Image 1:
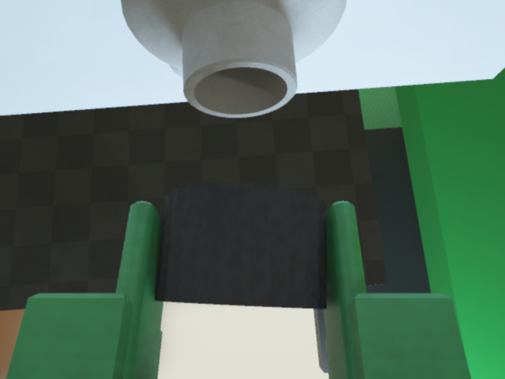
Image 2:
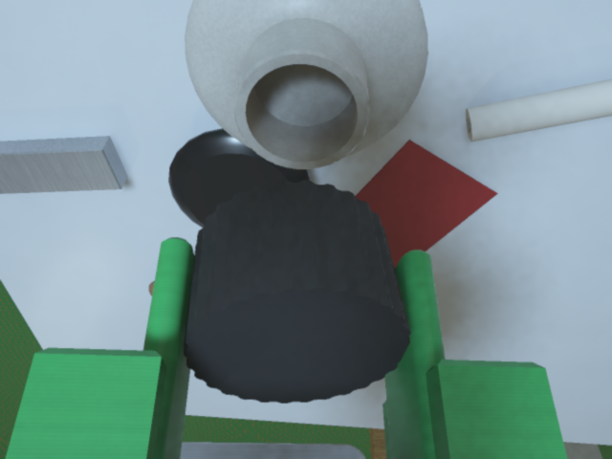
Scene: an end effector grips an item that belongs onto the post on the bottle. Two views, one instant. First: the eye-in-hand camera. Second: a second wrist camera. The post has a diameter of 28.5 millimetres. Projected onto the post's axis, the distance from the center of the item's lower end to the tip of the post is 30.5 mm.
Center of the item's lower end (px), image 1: (245, 205)
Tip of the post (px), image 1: (240, 93)
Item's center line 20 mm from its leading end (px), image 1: (240, 303)
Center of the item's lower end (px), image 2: (291, 252)
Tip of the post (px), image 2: (301, 117)
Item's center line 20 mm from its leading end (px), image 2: (298, 354)
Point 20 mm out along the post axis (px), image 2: (296, 178)
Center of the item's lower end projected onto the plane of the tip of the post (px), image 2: (300, 149)
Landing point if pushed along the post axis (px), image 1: (237, 76)

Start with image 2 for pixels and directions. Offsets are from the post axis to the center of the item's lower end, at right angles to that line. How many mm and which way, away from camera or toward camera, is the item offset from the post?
8.1 mm away from the camera.

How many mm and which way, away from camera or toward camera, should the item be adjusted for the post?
8.1 mm toward the camera.

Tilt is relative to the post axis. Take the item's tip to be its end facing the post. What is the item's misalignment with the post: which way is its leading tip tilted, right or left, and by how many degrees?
Left, 6.4 degrees

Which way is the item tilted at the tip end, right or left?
Left

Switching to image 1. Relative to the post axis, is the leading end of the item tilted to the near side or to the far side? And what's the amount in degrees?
Far side, 0.4°

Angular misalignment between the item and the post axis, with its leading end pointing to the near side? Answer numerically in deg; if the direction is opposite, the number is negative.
-0.4
